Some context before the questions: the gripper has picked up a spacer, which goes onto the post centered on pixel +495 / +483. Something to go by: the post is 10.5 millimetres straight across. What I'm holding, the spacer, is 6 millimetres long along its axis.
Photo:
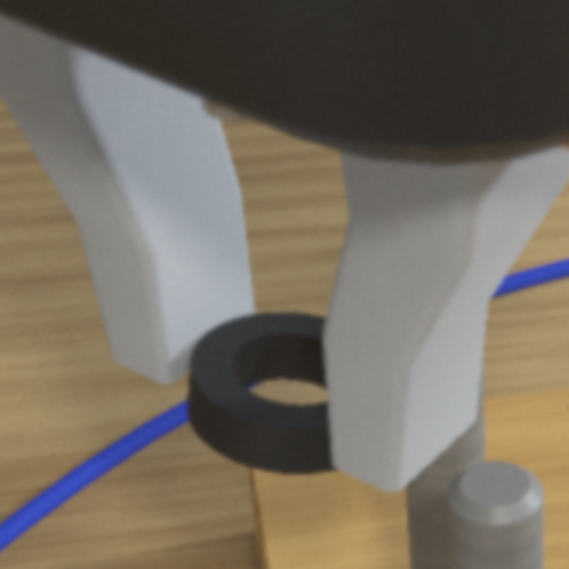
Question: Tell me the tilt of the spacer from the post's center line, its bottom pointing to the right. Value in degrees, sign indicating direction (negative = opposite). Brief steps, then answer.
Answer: Bottom at (289, 415)
10 mm back along its center line: (298, 336)
If it were straight, that would be at (282, 339)
The difference has a component of 15.6 px to the right
At about 10.0 px/mm, that's 15.6 / 10.0 = 1.6 mm
Its tail end leans asin(1.6 / 10) = 9° that way, so its bottom points to the left
Final answer: -9
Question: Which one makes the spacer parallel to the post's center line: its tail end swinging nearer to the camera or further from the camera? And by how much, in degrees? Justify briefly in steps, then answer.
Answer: If it were straight, the spacer would be seen about 51° from end-on
It's seen about 54° from end-on
Its tail end leans 54 - 51 = 3° further from the camera, so its bottom points nearer to the camera
Final answer: Nearer, 3°
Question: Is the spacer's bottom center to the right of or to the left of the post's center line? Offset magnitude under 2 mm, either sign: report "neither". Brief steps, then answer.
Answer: Bottom at (289, 415), post at (495, 483)
Gap along the axis ≈ 10.4 mm
Pushed straight on, it lands at (296, 490)
Its miss has a component of 198.5 px to the left
Scale that way ≈ 9.34 px/mm
Offset = 198.5 / 9.34 = 21.3 mm
Final answer: Left
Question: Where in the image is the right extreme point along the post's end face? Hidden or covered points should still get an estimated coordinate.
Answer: (530, 481)
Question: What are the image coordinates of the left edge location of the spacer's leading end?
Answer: (186, 408)
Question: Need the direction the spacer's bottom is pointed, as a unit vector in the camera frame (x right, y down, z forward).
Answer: [-0.20, 0.82, 0.54]
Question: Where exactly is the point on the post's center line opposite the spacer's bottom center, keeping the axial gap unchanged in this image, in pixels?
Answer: (493, 409)
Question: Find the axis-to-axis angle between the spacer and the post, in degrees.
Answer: 9°
